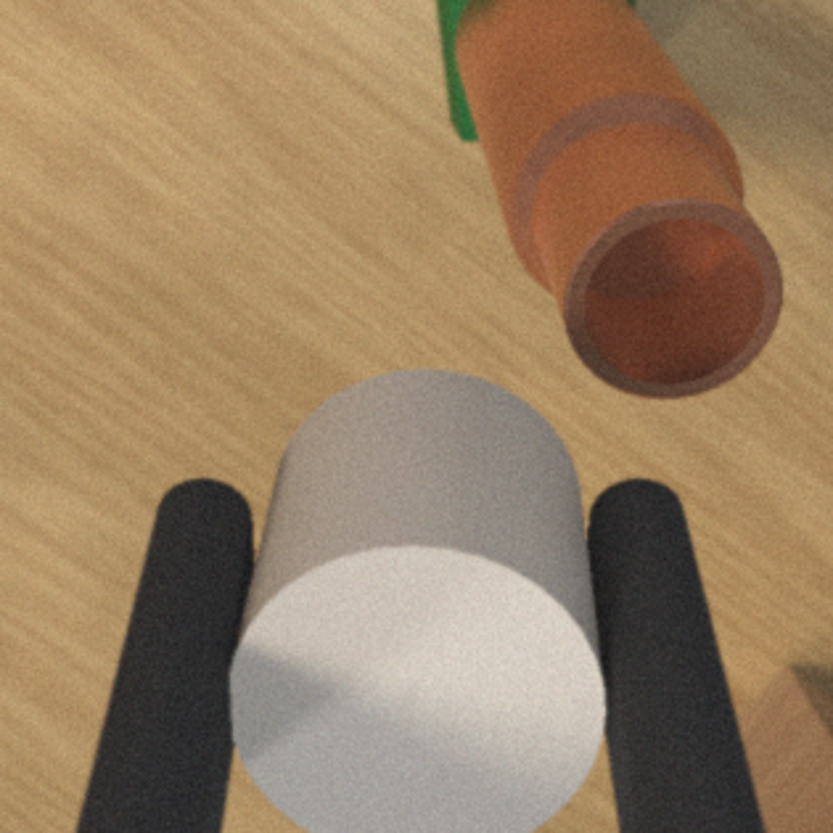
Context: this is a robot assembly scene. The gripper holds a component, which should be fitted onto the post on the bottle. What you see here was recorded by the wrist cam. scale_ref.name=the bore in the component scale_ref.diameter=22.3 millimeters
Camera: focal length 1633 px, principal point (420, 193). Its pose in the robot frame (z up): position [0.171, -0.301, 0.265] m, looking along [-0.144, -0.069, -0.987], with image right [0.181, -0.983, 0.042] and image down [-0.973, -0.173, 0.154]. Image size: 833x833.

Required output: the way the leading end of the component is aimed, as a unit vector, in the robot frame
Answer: [0.20, -0.04, -0.98]

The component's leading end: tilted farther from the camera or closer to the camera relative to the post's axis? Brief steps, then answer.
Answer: Leading end at (426, 506)
20 mm back along its center line: (418, 648)
If it were straight, that would be at (446, 654)
The difference has a component of 12.2 px closer to the camera
At about 11.34 px/mm, that's 12.2 / 11.34 = 1.1 mm
Its back end leans asin(1.1 / 20) = 3° that way, so its leading end points farther from the camera
Final answer: farther

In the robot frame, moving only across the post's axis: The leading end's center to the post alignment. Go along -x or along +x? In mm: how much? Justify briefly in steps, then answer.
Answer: Move right ≈ 26.2 mm, along [0.46, -0.89, 0.04]
Move farther from the camera ≈ -2.9 mm, along [-0.86, -0.46, -0.21]
x: 26.2 × 0.46 + -2.9 × -0.86 = 14.5 mm
Final answer: +x, 14.5 mm

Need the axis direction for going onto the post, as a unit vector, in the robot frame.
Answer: [0.21, 0.07, -0.98]

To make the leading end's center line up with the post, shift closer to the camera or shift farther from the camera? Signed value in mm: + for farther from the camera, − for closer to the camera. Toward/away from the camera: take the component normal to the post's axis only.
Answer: -2.9

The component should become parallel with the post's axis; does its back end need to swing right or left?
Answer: right

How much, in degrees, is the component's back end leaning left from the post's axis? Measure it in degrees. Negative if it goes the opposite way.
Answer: 5

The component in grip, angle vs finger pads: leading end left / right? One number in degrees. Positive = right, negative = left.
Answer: 2

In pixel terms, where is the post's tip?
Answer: (674, 303)

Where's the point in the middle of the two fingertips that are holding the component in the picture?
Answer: (420, 542)

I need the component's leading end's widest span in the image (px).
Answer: 308 px

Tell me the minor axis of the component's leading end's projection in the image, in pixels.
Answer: 268 px

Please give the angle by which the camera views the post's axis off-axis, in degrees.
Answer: 28°

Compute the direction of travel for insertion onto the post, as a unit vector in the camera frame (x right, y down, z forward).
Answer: [-0.07, -0.36, 0.93]

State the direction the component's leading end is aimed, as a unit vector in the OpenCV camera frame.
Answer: [0.03, -0.34, 0.94]

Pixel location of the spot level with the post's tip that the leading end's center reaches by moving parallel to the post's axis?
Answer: (414, 409)

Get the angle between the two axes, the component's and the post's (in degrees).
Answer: 6°
